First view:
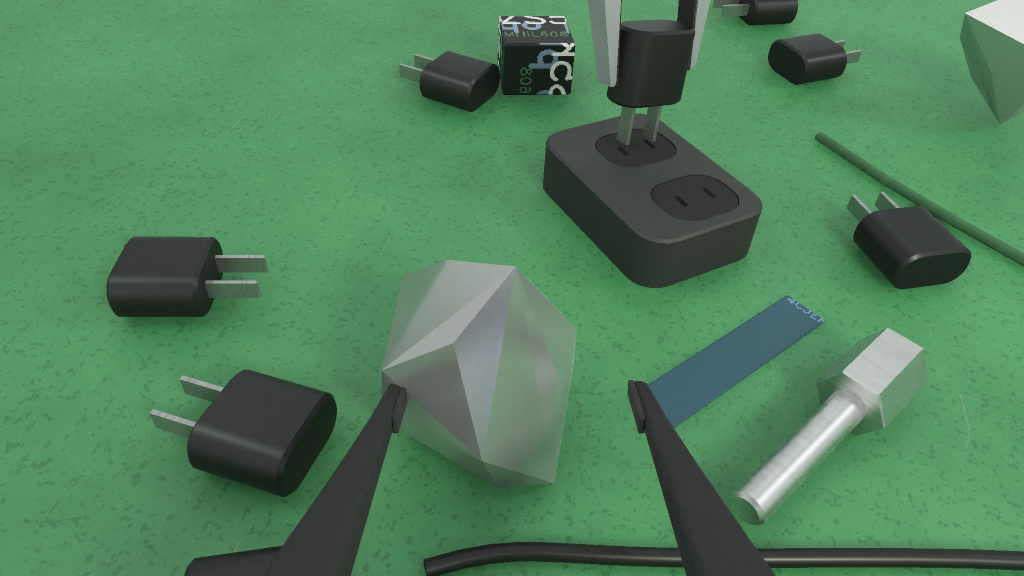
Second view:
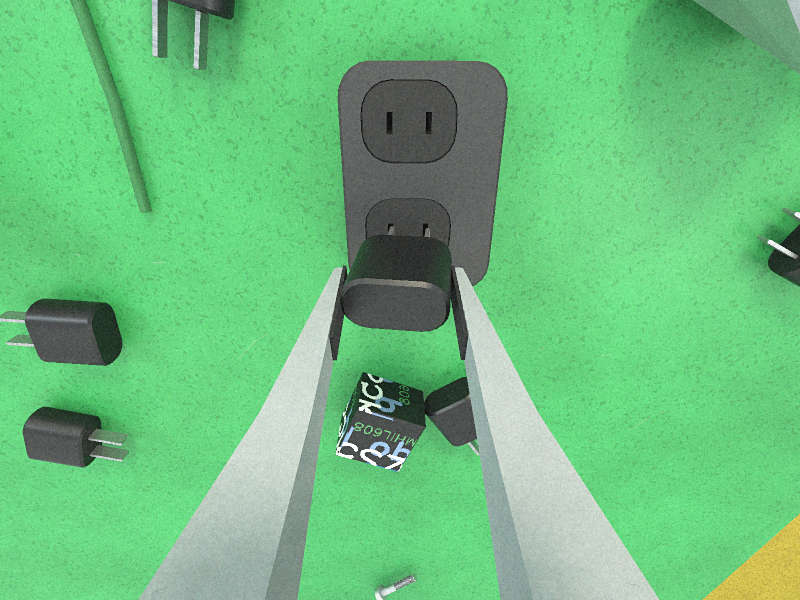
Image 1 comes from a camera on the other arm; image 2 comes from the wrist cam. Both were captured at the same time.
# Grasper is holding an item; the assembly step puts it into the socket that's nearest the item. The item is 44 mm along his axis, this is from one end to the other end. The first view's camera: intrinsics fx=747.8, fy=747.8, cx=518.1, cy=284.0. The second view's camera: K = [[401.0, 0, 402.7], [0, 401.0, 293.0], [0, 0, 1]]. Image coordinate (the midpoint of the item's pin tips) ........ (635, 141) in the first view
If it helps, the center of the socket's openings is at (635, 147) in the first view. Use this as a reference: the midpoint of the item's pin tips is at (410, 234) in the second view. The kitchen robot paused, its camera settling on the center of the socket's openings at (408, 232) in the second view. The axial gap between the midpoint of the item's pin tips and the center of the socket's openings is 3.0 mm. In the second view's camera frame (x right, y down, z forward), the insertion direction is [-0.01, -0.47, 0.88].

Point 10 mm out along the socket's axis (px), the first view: (639, 124)
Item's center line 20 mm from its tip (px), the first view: (645, 91)
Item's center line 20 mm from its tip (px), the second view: (403, 263)
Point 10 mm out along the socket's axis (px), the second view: (408, 242)
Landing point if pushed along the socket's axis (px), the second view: (409, 232)
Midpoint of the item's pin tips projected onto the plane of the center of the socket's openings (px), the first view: (634, 147)
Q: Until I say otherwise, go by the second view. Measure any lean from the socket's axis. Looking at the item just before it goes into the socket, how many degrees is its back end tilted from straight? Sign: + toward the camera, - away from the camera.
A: -6°
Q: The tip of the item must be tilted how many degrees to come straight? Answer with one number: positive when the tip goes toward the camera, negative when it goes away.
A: -6°
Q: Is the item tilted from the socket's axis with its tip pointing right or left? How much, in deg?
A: 8° right
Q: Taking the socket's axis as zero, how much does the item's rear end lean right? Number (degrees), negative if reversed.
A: -8
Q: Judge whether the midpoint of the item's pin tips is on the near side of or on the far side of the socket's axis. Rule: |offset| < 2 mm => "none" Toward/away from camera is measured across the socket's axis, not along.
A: none
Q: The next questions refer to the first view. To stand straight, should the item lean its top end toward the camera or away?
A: toward
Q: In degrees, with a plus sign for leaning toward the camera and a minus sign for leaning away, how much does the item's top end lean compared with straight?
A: -10°
